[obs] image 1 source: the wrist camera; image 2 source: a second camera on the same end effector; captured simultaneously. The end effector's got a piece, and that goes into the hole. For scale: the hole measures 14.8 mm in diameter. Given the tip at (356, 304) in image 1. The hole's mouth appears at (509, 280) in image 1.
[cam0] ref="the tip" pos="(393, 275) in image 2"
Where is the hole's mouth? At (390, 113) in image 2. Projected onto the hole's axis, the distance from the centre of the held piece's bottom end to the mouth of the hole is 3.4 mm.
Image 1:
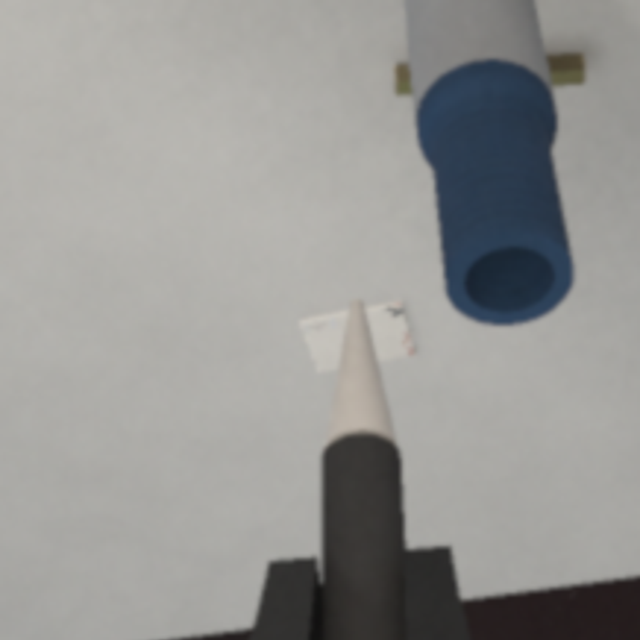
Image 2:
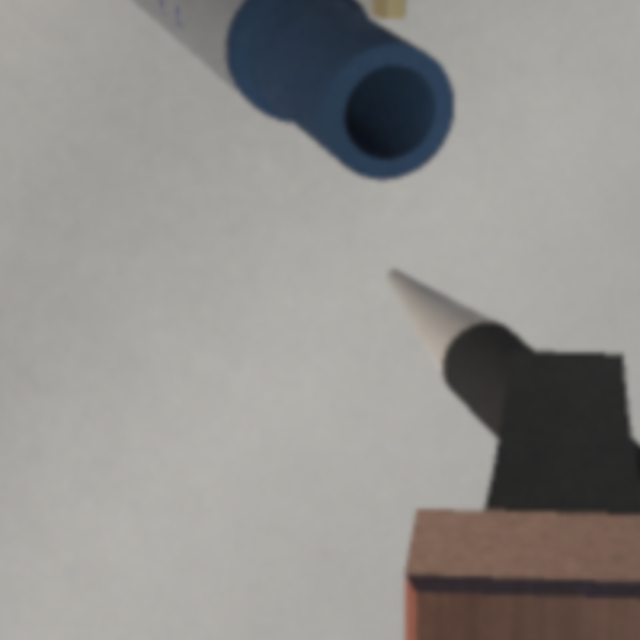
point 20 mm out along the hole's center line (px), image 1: (522, 370)
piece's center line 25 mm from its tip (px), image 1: (360, 421)
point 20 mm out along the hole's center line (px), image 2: (443, 151)
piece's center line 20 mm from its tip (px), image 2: (445, 326)
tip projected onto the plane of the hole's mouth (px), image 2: (385, 268)
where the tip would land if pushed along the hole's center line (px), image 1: (356, 289)
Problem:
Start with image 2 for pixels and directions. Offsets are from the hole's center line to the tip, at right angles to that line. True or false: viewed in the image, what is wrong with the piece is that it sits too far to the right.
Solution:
False
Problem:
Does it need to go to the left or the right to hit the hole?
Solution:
right
